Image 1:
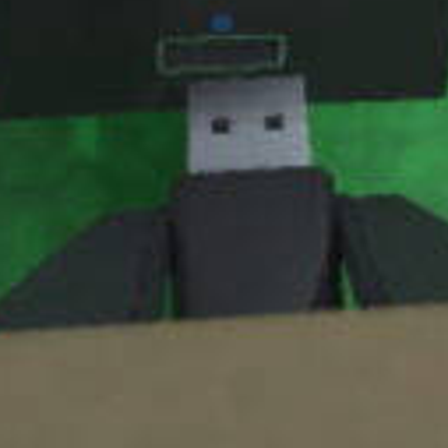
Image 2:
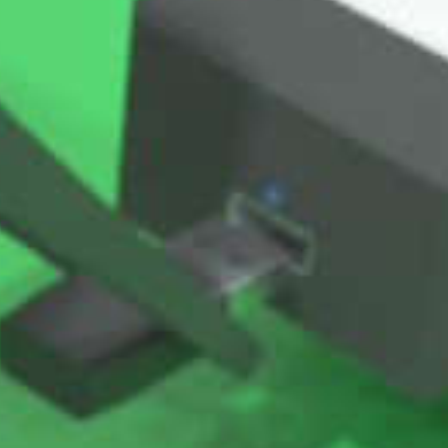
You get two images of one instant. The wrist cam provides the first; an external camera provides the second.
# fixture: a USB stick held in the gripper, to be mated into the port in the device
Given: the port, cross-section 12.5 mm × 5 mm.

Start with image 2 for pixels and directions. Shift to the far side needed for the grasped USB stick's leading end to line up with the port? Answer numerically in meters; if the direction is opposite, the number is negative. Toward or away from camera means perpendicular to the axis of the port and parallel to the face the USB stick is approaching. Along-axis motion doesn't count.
0.003
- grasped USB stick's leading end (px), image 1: (245, 90)
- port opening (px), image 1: (221, 53)
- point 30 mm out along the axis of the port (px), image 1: (240, 305)
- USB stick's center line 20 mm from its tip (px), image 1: (255, 261)
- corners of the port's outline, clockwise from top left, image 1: (161, 41), (282, 36), (280, 64), (162, 70)
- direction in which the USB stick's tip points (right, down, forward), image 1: [-0.09, -0.89, 0.45]
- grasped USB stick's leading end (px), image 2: (251, 249)
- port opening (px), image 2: (269, 233)
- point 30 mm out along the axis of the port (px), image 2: (98, 332)
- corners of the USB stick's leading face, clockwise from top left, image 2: (215, 213), (290, 254), (287, 286), (213, 245)
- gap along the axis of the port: 0.006 m
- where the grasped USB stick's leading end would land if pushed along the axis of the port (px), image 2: (284, 230)
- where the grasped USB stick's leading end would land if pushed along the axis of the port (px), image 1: (241, 43)
